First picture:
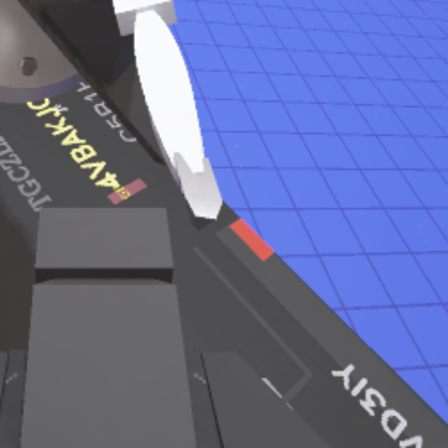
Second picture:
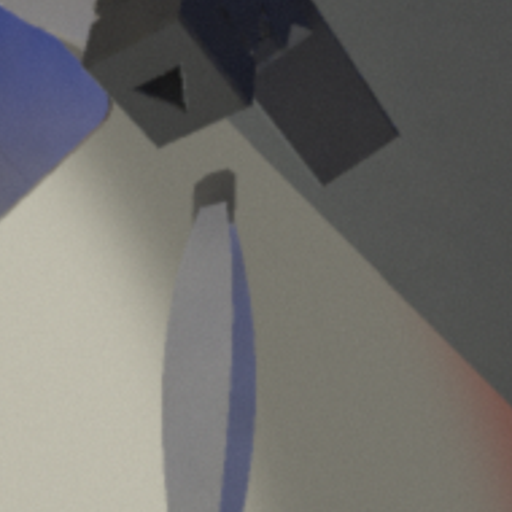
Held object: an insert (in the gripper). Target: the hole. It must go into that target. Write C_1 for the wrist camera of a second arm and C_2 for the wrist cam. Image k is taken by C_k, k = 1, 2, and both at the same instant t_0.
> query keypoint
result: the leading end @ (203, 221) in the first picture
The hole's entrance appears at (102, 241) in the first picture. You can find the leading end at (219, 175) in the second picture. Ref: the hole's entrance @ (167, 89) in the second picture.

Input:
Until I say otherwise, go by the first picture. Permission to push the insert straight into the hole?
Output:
No. Tilt the insert's rear end 4 deg to the right and 5 deg nearer to the camera, pivoting on its leading end. Twist it 14 deg anticlockwise, as seen from its rear end. Move the insert 10.4 mm to the left. Then slide it straight in.
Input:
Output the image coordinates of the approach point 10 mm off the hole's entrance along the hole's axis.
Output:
(100, 166)
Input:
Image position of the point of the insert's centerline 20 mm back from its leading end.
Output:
(170, 104)
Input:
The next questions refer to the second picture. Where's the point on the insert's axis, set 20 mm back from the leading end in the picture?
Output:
(212, 329)
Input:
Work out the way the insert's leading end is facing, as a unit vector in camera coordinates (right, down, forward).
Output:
[0.07, -0.75, 0.65]
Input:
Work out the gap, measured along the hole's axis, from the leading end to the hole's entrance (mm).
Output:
1.8
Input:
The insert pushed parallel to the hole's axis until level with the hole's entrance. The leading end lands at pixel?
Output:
(221, 162)
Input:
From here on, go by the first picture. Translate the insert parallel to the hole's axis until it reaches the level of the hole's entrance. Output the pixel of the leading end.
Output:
(206, 236)
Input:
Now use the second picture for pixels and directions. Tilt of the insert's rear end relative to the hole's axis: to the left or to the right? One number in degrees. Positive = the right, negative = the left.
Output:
2
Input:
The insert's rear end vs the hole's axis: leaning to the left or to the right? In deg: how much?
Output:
2 deg right
